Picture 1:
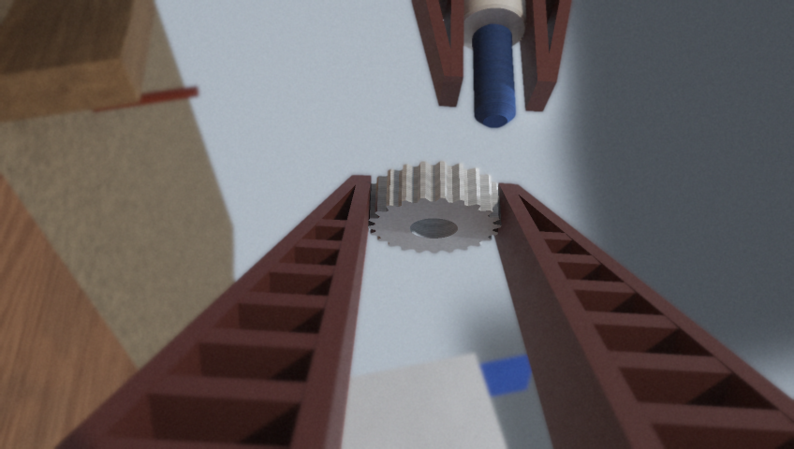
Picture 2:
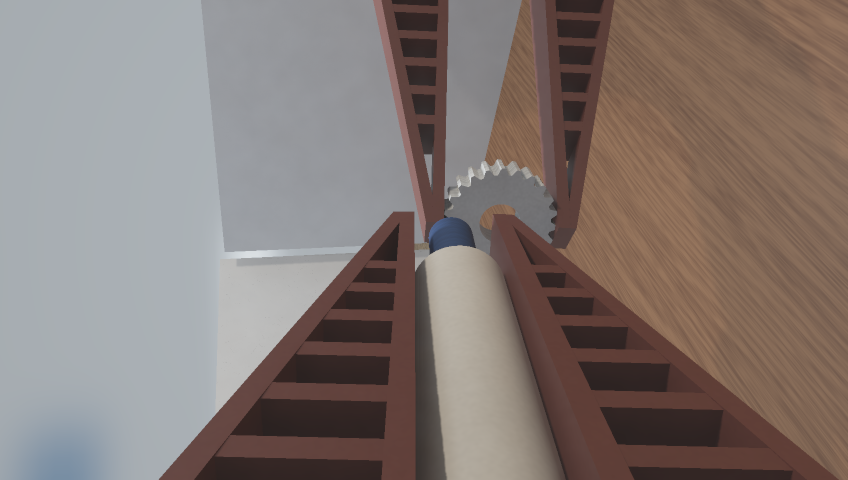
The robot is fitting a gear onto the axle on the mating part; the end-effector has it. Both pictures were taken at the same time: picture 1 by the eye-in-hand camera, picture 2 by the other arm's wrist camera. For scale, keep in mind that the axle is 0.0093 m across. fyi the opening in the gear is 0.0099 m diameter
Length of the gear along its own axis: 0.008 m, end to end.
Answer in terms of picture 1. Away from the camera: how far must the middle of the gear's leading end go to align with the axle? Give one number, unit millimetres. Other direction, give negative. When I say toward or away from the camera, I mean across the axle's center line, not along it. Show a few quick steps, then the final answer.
Picture 1: leading end at [433, 194], axle at [495, 121]
Picture 2: leading end at [500, 223], axle at [450, 234]
Let g be the gap along the axis, d the offset away from picture 1's camera, and s the offset to the right in picture 1
s ≈ -13.3 mm
In picture 1 it looks 14.2 mm out along the axis: 0.83 g + 0.56 d + 0.03 s = 14.2
In picture 2 it looks 0.9 mm out along the axis: 0.37 g - 0.88 d + 0.31 s = 0.9
Solving: g = 16.7 mm, d = 1.3 mm
Answer: -1.3
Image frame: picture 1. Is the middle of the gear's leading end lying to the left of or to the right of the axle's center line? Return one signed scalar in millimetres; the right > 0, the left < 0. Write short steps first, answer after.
Leading end at [433, 194], axle at [495, 121]
Gap along the axis ≈ 16.7 mm
Pushed straight on, it lands at [434, 127]
Its miss has a component of 60.9 px to the left
Scale that way ≈ 4.58 px/mm
Offset = 60.9 / 4.58 = 13.3 mm
Answer: -13.3
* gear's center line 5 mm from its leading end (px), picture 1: [433, 215]
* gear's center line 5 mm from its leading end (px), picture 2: [497, 216]
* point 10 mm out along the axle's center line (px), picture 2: [448, 218]
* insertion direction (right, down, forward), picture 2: [0.00, 0.37, -0.93]
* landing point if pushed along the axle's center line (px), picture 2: [509, 251]
